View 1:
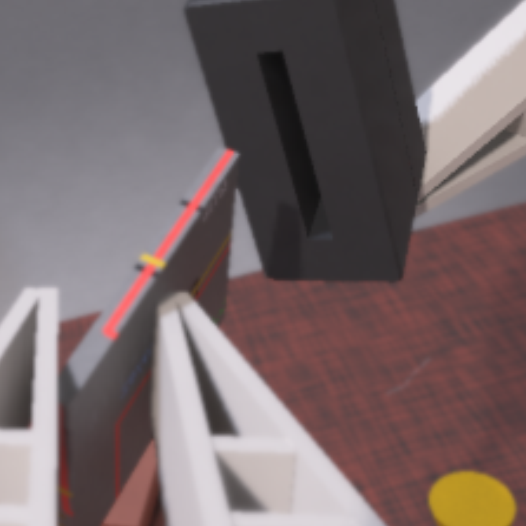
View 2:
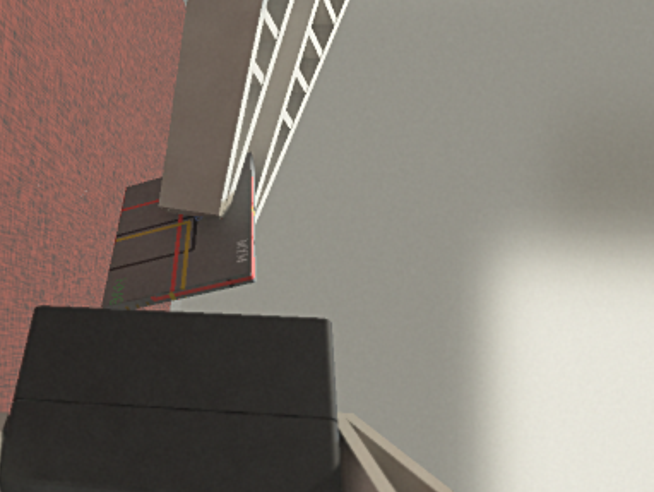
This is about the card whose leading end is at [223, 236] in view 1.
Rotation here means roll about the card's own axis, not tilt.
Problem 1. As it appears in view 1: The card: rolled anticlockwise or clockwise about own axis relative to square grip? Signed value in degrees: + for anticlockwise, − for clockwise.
4
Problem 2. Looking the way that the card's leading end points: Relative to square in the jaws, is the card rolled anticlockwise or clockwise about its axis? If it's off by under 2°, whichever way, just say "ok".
Anticlockwise
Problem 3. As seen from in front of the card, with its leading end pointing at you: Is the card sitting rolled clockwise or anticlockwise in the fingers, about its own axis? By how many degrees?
Clockwise, 4°
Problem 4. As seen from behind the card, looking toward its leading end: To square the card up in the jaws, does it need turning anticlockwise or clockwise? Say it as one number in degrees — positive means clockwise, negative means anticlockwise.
4
